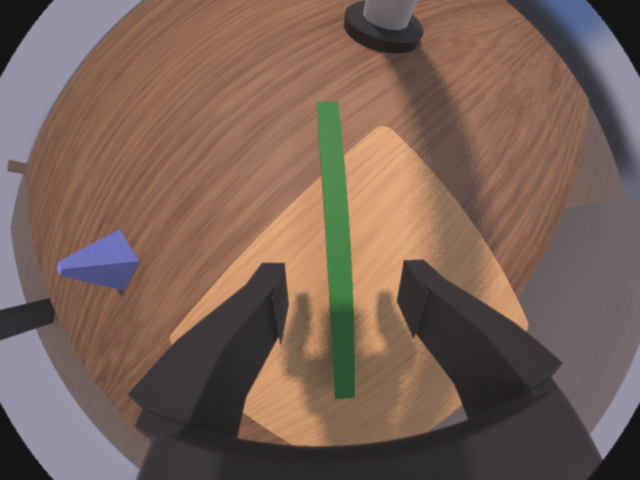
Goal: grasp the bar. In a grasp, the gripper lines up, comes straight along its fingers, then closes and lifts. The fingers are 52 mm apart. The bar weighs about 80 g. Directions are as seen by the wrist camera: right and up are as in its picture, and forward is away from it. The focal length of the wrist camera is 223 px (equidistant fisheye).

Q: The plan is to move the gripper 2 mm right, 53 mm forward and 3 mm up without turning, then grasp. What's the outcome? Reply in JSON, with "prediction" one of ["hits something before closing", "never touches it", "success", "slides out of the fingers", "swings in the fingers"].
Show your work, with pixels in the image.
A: Open fingertips: (301, 265) and (377, 263)
Their height above the table: 22 mm
Way in: clear.
The fingers overlap it by 4 mm from their tips.
Width at the pads: 16 mm
Once gripped, the pads press on it head-on.
Weight: about 80 g
Center of mass: (338, 257)
The pads can hold that.
Answer: {"prediction": "success"}

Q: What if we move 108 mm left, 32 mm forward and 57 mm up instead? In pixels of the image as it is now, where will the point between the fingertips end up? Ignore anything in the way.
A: (180, 186)

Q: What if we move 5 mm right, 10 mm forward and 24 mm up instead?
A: (353, 231)
